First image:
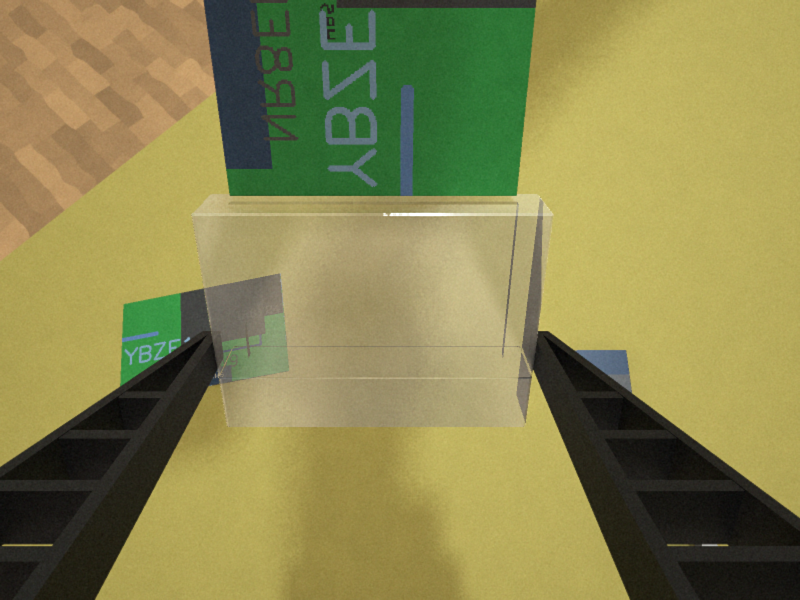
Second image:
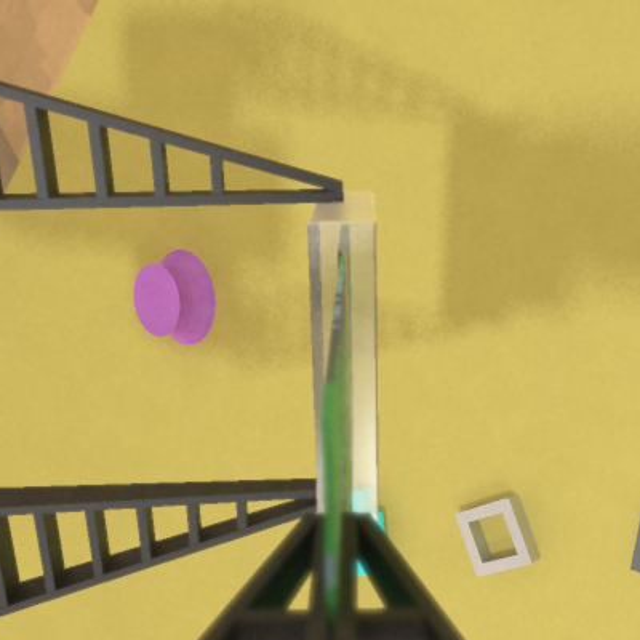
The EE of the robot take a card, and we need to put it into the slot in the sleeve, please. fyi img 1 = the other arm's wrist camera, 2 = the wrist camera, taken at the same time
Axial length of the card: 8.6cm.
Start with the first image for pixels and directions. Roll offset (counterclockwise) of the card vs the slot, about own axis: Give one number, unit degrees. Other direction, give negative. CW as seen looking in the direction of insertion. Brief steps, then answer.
Across its leading end, its midline runs from (237, 195) to (508, 195)
Matched to the slot, that would run from (237, 195) to (508, 195)
So it's rolled about 0°
So: 0
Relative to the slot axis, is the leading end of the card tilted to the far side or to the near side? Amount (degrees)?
0°
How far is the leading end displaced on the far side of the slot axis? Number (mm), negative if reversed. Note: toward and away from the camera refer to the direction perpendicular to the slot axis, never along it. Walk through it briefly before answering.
The first image: leading end at (373, 195), slot at (373, 203)
The second image: leading end at (345, 396), slot at (345, 393)
Let g be the gap along the axis, d the offset away from the first image's camera, and s the offset to the right in the first image
s ≈ 0.0 mm
In the first image it looks 1.4 mm out along the axis: 0.95 g + 0.3 d = 1.4
In the second image it looks 0.0 mm across the axis (right is positive): 0.99 d + 0.1 s = 0.0
Solving: g = 1.5 mm, d = 0.0 mm
So: 0.0
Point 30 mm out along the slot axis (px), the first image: (370, 28)
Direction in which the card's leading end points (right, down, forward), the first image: [0.00, 0.89, 0.45]
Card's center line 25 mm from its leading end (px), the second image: (343, 443)
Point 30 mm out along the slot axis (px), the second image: (342, 451)
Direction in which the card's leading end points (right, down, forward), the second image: [-0.01, -0.40, 0.92]
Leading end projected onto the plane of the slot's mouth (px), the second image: (345, 393)
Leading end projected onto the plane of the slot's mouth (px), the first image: (373, 203)
